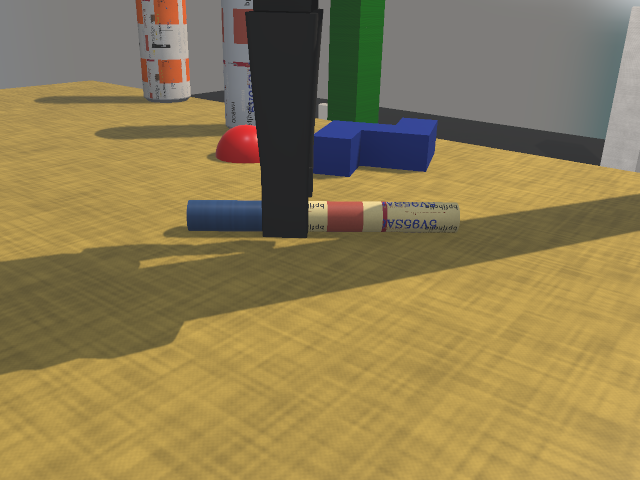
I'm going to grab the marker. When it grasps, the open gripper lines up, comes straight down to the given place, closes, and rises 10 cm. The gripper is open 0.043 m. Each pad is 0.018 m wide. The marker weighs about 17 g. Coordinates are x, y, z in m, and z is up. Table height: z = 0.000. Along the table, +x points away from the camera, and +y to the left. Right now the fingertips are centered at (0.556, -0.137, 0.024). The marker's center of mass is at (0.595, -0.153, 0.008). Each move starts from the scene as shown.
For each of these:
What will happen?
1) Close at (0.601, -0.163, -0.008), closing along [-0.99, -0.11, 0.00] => A finger hits the table on the way in.
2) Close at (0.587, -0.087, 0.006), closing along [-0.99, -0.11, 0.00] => It's held firmly, and lifts cleanly.
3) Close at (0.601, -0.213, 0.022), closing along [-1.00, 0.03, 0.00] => The fingers miss it, and close on air.
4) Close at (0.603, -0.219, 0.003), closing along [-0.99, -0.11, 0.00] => It's held firmly, and lifts cleanly.
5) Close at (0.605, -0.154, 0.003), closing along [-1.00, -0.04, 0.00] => It's held firmly, and lifts cleanly.
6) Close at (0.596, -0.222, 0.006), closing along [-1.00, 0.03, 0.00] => It's held firmly, and lifts cleanly.
